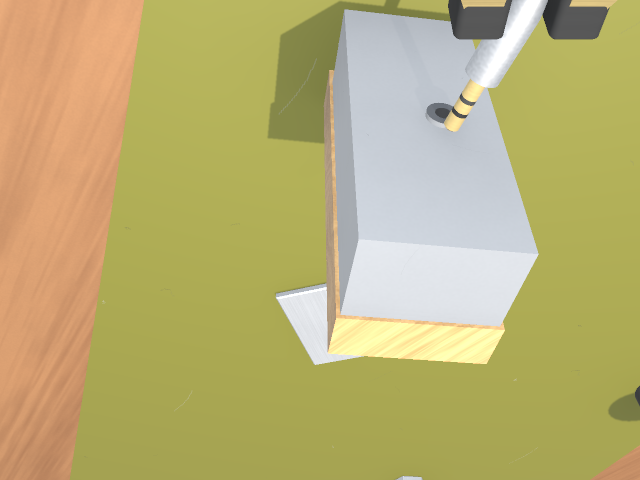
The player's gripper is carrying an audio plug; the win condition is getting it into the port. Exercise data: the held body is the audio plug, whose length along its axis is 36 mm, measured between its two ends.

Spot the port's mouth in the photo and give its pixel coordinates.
(443, 113)
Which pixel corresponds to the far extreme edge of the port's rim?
(445, 108)
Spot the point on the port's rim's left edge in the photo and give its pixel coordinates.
(435, 110)
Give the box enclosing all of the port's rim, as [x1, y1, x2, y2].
[434, 107, 452, 118]
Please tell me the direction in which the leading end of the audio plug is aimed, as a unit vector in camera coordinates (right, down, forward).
[-0.31, 0.62, 0.72]
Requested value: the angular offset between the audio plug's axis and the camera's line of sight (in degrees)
57°
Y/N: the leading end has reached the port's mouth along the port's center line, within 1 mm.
Yes
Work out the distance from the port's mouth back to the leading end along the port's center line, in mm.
0.4 mm
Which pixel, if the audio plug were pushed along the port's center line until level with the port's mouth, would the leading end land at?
(449, 129)
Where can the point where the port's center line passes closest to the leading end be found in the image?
(444, 111)
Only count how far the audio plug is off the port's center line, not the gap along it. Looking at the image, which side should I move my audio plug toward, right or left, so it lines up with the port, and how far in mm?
Left, 2.3 mm
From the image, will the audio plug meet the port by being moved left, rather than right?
Yes
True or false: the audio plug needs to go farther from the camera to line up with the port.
True
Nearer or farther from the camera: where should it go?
farther
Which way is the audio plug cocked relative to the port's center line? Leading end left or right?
Left
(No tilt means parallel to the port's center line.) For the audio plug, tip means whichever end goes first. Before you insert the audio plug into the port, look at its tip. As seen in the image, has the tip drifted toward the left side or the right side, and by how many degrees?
The left side, 11 degrees
